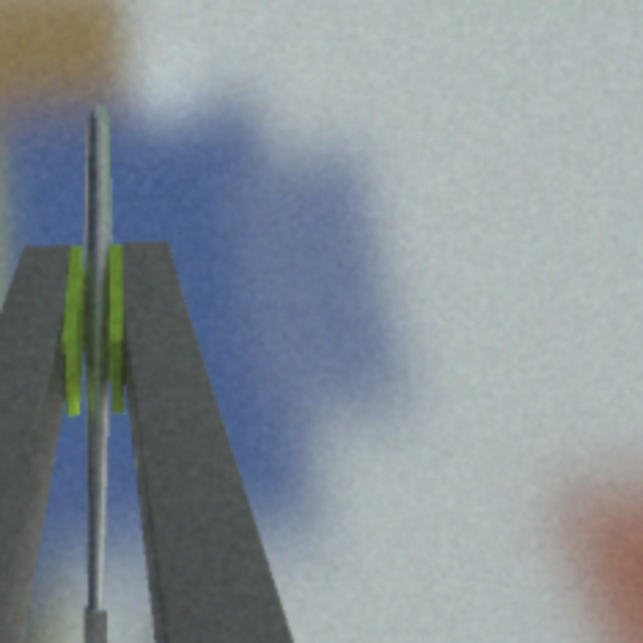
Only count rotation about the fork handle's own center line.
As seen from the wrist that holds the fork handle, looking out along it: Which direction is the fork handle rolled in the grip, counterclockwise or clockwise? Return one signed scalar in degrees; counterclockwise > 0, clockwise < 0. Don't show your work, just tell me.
-8

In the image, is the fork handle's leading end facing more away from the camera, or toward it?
away
